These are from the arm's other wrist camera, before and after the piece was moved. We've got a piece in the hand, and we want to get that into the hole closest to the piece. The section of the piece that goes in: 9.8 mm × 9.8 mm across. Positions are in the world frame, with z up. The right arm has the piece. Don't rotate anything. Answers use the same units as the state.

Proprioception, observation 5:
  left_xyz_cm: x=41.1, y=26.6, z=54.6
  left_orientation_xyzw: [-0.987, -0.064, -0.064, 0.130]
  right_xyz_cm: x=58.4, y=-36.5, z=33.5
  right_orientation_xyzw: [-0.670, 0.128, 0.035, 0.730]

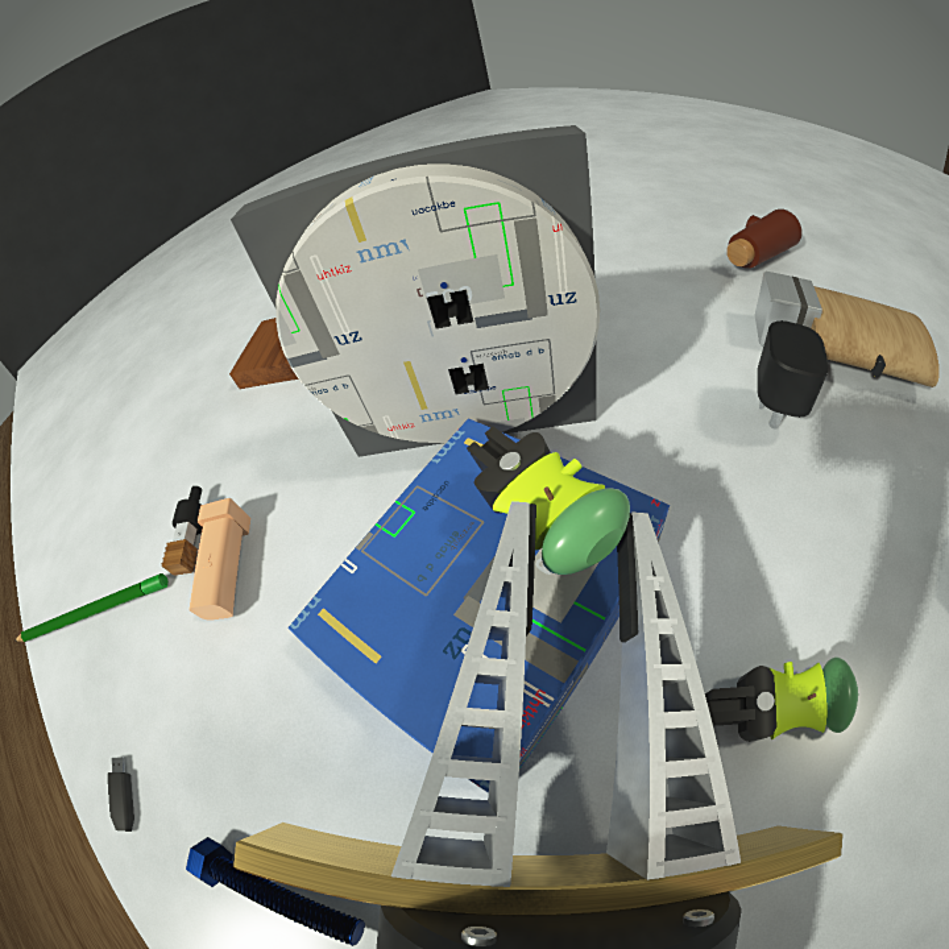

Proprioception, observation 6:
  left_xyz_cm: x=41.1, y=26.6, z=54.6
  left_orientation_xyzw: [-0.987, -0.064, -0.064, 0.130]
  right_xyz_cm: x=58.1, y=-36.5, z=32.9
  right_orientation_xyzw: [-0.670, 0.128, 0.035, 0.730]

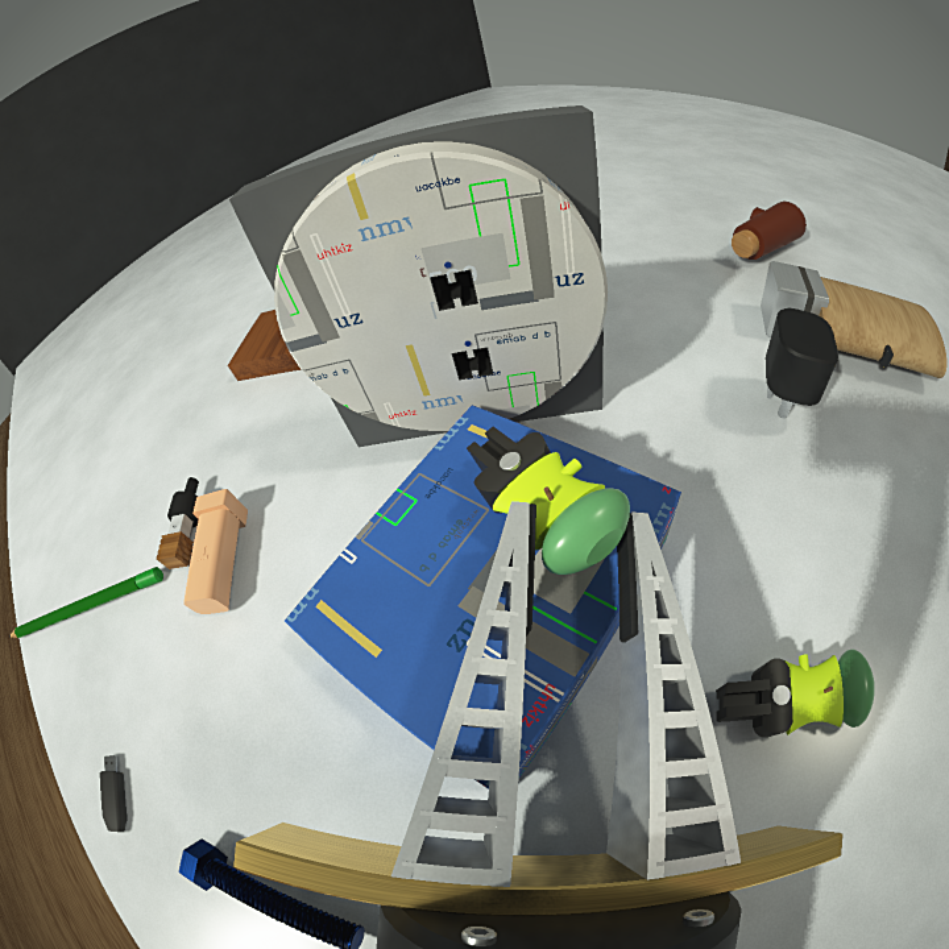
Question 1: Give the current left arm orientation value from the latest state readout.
[-0.987, -0.064, -0.064, 0.130]
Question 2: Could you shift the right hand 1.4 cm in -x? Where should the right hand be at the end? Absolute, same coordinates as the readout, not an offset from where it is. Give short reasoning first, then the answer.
Now at x=58.1, y=-36.5, z=32.9
Move by x=-1.4, y=0.0, z=0.0
x: 58.1 - 1.4 = 56.7
y: -36.5 + 0.0 = -36.5
z: 32.9 + 0.0 = 32.9
Answer: x=56.7, y=-36.5, z=32.9
